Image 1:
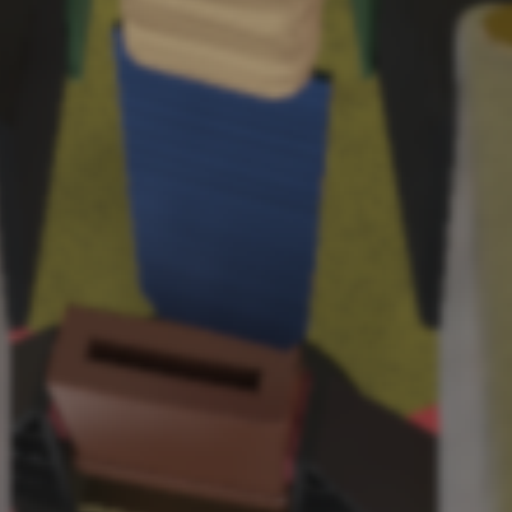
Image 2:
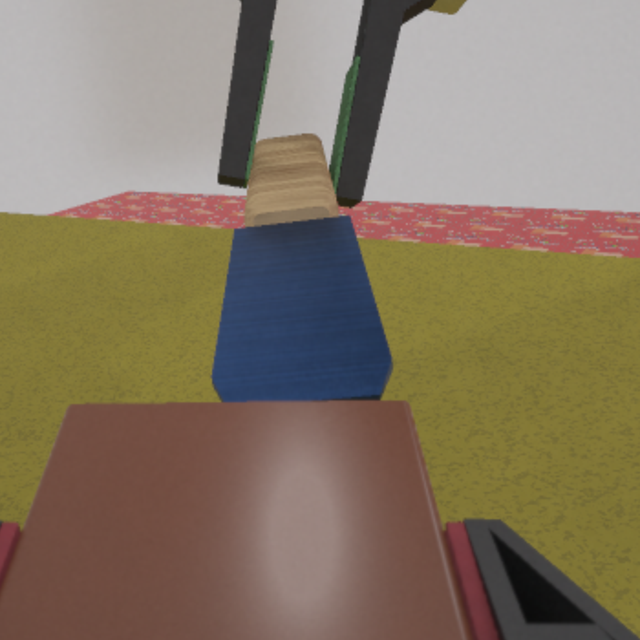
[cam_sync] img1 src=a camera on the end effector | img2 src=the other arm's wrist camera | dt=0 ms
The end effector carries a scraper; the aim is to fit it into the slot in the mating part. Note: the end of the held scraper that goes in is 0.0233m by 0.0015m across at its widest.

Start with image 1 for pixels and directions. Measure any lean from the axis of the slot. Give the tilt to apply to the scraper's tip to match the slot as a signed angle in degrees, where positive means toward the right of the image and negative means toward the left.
+2°

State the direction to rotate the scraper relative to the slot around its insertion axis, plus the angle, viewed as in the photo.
counterclockwise, 6°

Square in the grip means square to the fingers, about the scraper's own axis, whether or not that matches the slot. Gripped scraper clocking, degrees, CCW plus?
-18°

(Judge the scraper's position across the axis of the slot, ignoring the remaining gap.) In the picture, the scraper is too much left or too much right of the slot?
Too much right

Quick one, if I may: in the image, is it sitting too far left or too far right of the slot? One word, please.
right

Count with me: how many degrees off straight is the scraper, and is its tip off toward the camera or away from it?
5 degrees, toward the camera.
